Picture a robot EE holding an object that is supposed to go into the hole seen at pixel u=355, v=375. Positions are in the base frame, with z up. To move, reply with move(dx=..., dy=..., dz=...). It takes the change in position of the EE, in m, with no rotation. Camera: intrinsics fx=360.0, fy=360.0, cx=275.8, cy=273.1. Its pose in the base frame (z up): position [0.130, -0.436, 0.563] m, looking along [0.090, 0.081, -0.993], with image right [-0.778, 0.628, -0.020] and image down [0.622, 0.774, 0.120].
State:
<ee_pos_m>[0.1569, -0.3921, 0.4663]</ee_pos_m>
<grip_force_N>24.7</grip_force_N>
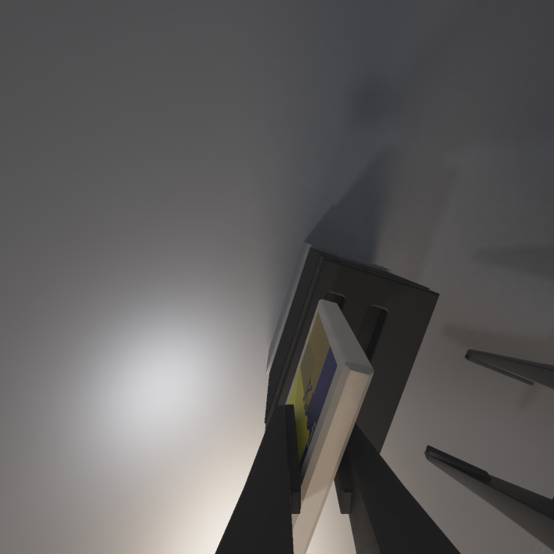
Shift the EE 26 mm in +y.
move(dx=0.0000, dy=0.0260, dz=0.0000)
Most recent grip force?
24.7 N
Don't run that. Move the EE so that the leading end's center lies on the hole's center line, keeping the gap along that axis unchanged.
move(dx=-0.0121, dy=0.0214, dz=0.0000)
